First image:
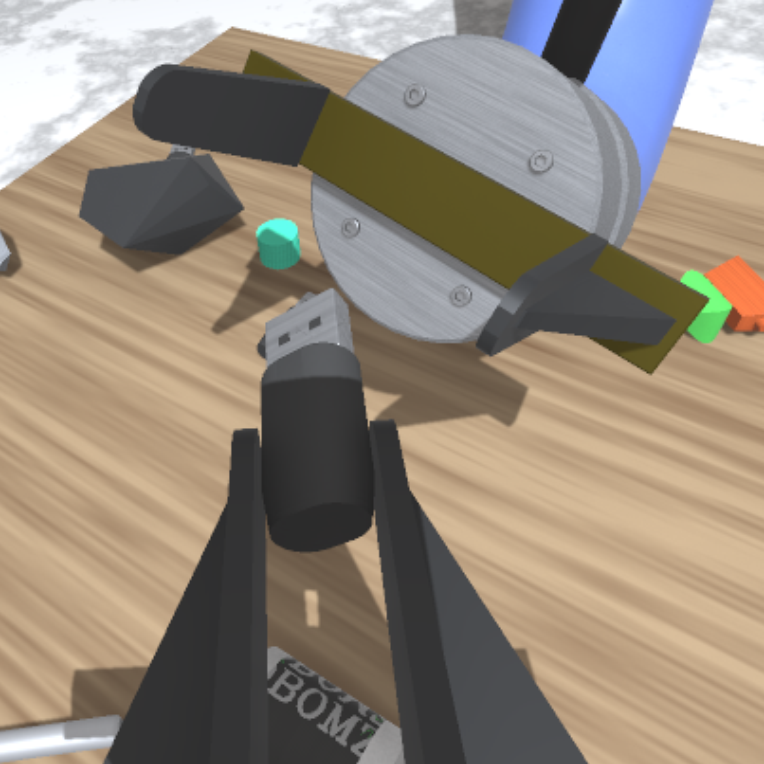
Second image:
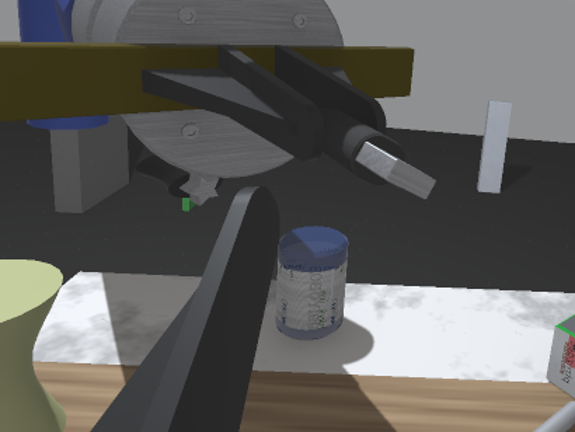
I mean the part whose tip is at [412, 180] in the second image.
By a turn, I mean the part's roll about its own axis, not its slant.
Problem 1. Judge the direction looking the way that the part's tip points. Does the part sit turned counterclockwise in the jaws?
Yes
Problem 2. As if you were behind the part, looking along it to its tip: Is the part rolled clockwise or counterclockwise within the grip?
Counterclockwise
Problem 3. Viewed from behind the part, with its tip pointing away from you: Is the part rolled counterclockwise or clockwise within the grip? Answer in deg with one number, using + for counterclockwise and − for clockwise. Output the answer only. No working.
31
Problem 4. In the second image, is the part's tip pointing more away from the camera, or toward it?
Toward
